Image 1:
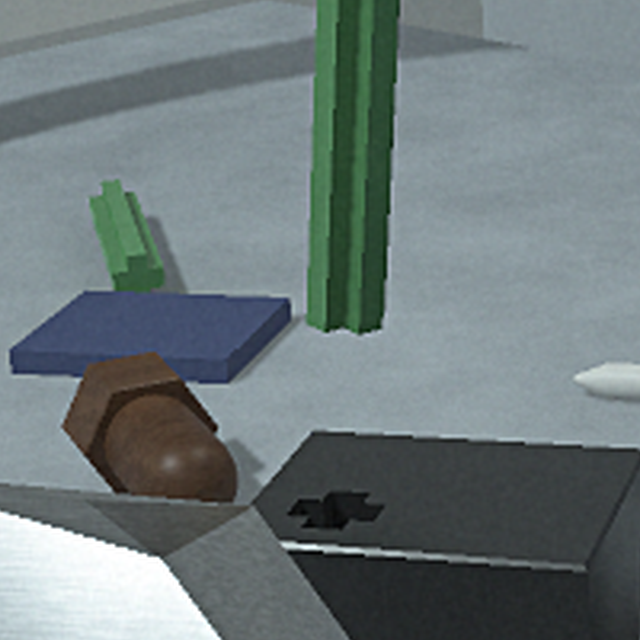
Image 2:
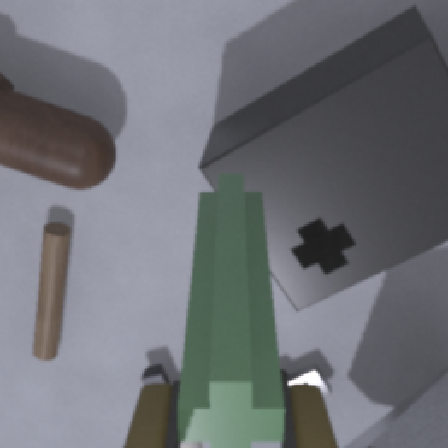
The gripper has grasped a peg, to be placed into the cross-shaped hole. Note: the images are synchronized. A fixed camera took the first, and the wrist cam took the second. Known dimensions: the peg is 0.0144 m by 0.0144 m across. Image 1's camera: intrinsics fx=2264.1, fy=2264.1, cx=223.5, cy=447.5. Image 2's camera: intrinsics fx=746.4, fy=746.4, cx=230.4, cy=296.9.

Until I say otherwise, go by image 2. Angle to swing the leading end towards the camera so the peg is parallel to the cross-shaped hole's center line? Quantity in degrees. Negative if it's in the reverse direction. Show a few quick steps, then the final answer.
Leading end at [230, 202]
50 mm back along its center line: [230, 308]
If it were straight, that would be at [204, 322]
The difference has a component of 15.0 px towards the camera
At about 4.74 px/mm, that's 15.0 / 4.74 = 3.2 mm
Its rear end leans asin(3.2 / 50) = 4° that way, so its leading end points away from the camera
Final answer: 4
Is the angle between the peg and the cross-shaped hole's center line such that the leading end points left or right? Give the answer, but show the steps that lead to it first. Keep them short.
Leading end at [230, 202]
50 mm back along its center line: [230, 308]
If it were straight, that would be at [204, 322]
The difference has a component of 26.2 px right
At about 5.69 px/mm, that's 26.2 / 5.69 = 4.6 mm
Its rear end leans asin(4.6 / 50) = 5° that way, so its leading end points left
Final answer: left
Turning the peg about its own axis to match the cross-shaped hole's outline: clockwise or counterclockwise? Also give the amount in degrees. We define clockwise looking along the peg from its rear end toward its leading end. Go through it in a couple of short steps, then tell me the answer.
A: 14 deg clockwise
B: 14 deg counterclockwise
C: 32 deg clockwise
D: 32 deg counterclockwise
Across its leading end, its midline runs from [199, 202] to [261, 202]
Matched to the cross-shaped hole, that would run from [205, 218] to [257, 187]
So it's rolled about 32° clockwise
Final answer: D
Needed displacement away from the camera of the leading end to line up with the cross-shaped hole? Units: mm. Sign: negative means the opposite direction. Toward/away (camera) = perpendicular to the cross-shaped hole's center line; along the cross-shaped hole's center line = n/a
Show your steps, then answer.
Image 2: leading end at [230, 202], cross-shaped hole at [322, 246]
Image 1: leading end at [345, 320], cross-shaped hole at [336, 510]
Let g be the gap along the axis, d the offset away from image 2's camera, and s the offset to the right in image 2
s ≈ -24.0 mm
In image 2 it looks -10.8 mm out along the axis: 0.47 g + 0.88 d + 0.11 s = -10.8
In image 1 it looks 35.2 mm out along the axis: 0.92 g - 0.23 d - 0.33 s = 35.2
Solving: g = 24.1 mm, d = -22.2 mm
Final answer: 22.2
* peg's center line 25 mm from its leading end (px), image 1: [350, 192]
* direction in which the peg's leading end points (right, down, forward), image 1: [-0.02, 0.91, 0.41]
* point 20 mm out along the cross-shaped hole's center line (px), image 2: [323, 284]
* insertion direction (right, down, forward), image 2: [0.09, -0.53, 0.84]
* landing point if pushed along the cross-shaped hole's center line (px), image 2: [239, 163]
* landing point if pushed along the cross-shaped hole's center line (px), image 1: [354, 440]
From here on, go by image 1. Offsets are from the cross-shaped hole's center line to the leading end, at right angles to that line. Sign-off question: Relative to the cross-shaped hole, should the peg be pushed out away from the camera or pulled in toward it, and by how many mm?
In toward the camera, 32.6 mm
